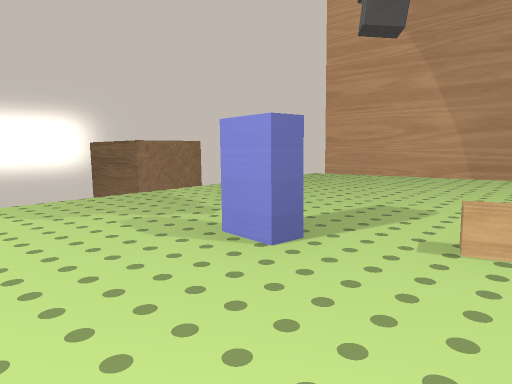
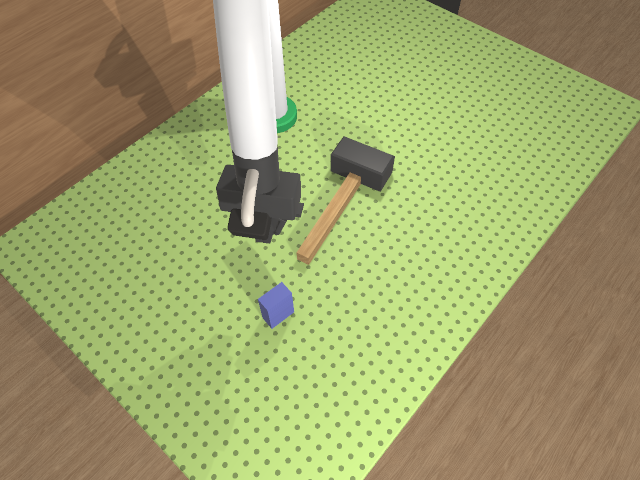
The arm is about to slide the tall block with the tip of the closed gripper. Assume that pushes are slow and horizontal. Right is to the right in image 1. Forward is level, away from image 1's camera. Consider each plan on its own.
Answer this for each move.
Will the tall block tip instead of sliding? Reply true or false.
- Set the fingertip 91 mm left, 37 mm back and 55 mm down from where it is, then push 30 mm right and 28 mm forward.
true
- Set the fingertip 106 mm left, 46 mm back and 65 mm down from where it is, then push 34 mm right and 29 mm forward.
true
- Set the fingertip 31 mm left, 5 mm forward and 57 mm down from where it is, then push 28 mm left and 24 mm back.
true
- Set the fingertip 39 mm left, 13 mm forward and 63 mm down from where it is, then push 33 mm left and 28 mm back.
true
